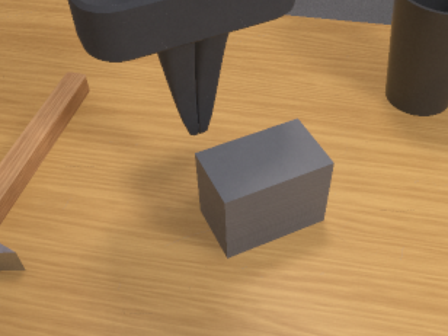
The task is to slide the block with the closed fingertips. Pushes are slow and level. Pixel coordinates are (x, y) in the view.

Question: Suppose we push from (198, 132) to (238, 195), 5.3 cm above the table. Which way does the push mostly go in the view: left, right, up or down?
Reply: down

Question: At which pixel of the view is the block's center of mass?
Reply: (262, 188)

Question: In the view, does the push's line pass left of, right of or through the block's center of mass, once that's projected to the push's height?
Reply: Left of it

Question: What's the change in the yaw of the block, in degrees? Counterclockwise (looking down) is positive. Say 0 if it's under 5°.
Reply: 39
